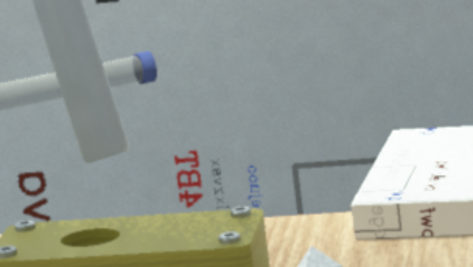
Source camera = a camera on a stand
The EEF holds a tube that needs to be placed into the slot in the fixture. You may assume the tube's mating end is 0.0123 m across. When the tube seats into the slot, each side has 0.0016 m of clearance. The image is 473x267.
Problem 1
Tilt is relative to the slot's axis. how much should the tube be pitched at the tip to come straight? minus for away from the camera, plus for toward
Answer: -13°
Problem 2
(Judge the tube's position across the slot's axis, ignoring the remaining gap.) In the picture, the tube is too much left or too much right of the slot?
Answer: Too much right
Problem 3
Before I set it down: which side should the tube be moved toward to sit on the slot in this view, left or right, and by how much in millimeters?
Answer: Left, 7 millimeters
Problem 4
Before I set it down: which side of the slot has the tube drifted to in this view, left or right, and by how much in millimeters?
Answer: Right, 7 millimeters
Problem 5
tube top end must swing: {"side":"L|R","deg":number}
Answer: {"side":"R","deg":10}
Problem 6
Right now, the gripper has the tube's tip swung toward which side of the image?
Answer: Right
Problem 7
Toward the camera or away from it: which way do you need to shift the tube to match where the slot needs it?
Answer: Away
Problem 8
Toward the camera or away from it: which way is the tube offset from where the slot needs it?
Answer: Toward
